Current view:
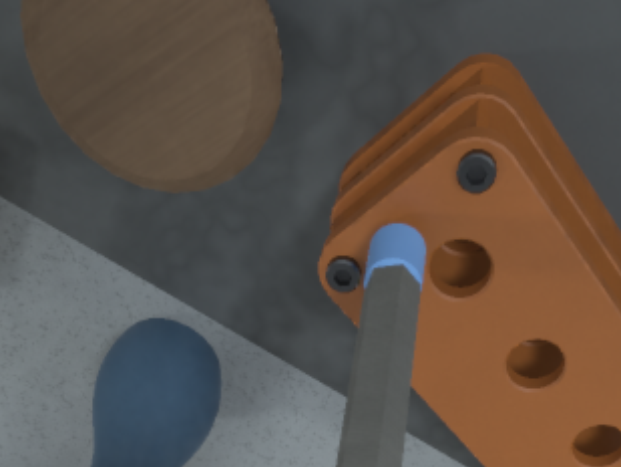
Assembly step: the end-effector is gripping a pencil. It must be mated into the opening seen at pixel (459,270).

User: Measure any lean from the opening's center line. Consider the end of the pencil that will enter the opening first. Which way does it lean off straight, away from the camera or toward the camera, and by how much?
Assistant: Toward the camera, 2°

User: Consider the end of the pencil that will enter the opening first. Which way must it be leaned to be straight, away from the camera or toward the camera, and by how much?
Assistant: Away from the camera, 2°

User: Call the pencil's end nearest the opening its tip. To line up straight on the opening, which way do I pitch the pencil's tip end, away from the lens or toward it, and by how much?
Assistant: Away from the lens, 2°

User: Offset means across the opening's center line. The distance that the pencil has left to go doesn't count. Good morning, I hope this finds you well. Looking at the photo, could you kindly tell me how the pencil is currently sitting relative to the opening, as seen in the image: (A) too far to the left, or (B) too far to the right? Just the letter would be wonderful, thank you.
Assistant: A

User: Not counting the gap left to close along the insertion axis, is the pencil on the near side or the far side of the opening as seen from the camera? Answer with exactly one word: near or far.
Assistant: near

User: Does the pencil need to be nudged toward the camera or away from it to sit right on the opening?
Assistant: Away from it
